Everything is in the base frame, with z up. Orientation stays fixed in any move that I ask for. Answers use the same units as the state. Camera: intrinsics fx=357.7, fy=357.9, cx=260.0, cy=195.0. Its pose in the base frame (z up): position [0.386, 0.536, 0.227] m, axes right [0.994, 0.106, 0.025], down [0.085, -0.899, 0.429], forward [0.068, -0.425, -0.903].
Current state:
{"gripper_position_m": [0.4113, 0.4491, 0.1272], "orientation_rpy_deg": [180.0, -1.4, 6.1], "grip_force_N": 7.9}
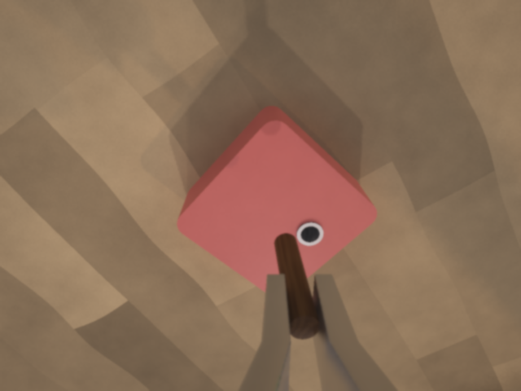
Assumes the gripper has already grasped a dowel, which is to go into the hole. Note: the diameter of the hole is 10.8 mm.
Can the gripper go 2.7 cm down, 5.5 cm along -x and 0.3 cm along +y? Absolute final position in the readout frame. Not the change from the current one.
[0.3563, 0.4521, 0.1002]
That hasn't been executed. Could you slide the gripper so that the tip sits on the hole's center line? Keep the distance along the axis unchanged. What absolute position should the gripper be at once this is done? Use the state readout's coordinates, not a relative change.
[0.4306, 0.4331, 0.1272]
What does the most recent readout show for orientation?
[180.0, -1.4, 6.1]
